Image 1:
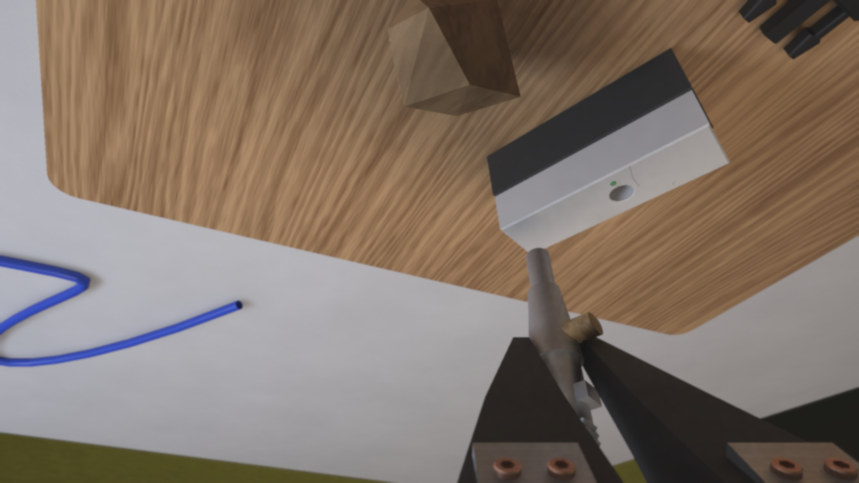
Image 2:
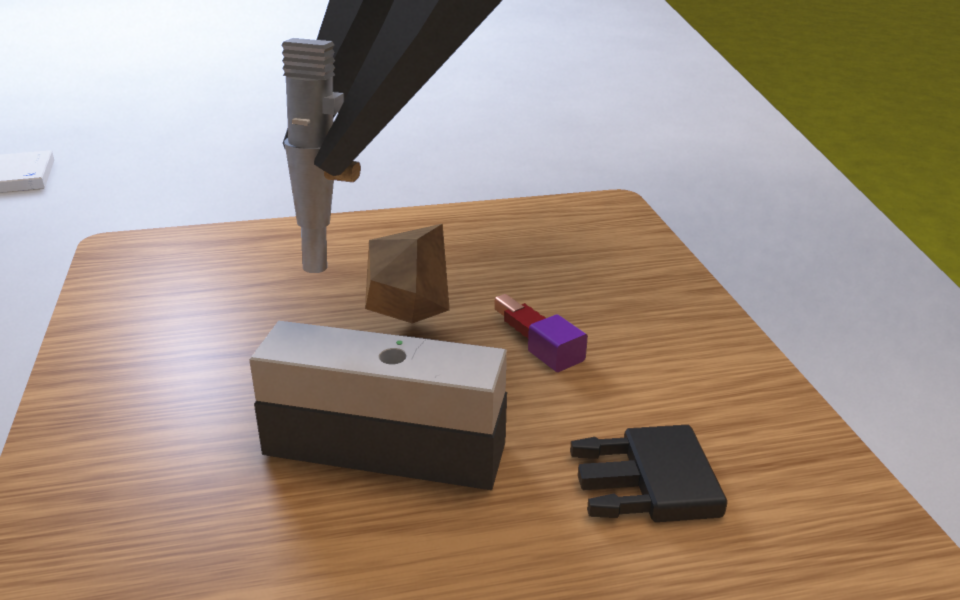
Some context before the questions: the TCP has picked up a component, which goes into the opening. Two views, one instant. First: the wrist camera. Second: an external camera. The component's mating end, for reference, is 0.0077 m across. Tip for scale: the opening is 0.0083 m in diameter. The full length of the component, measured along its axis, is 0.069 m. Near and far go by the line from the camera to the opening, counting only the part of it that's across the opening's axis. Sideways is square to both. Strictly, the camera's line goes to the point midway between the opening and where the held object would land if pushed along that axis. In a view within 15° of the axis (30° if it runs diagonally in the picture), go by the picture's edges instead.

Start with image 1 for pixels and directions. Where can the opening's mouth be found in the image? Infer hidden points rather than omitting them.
(621, 193)

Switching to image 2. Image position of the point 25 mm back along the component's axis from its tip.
(312, 192)

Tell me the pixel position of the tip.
(314, 268)

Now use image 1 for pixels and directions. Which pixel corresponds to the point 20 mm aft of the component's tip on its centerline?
(546, 303)

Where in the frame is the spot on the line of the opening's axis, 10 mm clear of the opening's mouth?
(629, 216)

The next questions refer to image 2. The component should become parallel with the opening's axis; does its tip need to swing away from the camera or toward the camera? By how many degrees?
5.2° away

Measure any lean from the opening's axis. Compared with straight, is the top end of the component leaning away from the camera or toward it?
Away

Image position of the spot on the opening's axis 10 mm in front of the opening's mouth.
(391, 328)

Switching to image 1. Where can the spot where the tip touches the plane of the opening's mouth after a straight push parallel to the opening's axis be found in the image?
(528, 210)

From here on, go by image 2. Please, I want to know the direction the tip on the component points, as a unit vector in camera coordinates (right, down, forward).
[-0.05, 0.90, 0.43]

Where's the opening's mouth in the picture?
(392, 356)

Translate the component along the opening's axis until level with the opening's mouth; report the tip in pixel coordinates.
(320, 320)

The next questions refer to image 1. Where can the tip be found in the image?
(537, 255)

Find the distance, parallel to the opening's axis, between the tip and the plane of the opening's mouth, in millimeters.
19 mm

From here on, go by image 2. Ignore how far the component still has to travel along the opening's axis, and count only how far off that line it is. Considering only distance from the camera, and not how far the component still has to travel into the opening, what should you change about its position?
Move it closer to the camera

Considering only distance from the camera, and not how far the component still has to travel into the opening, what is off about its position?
It is too far from the camera

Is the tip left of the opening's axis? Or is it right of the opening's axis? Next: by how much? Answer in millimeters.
22 mm left

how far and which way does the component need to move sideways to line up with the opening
22 mm right

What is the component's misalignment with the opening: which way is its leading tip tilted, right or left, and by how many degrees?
Left, 3.4 degrees

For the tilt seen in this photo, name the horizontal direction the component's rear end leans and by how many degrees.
Right, 3.4°

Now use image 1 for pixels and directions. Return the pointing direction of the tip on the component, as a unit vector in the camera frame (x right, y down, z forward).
[0.00, -0.74, 0.68]

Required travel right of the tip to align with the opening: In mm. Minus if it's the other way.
32

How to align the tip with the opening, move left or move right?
right

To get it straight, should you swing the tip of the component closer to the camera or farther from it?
closer
